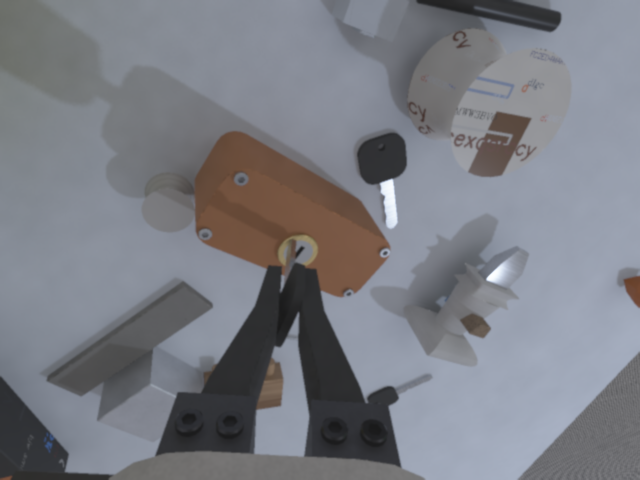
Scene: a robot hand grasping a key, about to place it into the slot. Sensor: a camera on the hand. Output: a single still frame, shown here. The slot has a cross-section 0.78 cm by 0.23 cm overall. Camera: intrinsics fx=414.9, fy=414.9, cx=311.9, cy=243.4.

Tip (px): [292, 242]
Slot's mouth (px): [298, 252]
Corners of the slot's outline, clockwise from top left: [301, 245], [305, 247], [295, 259], [291, 258]
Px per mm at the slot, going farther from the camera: 1.7
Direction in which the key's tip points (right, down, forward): [-0.01, -0.47, 0.88]
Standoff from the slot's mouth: 0 mm
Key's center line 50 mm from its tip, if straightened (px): [320, 325]
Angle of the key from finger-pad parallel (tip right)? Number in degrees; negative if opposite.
0
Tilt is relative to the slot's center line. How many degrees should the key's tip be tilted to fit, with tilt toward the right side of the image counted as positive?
-10°
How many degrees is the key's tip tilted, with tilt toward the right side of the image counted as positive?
10°
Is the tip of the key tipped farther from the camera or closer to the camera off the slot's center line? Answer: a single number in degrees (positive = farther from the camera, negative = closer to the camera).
12
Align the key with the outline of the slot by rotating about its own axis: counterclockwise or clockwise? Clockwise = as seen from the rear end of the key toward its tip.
Clockwise
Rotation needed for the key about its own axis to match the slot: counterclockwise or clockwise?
Clockwise
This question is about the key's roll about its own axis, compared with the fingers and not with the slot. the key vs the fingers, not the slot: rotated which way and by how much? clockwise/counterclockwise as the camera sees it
clockwise, 17°
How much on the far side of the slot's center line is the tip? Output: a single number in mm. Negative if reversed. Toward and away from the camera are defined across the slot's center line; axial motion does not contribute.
-7
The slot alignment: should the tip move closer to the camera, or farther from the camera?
Farther
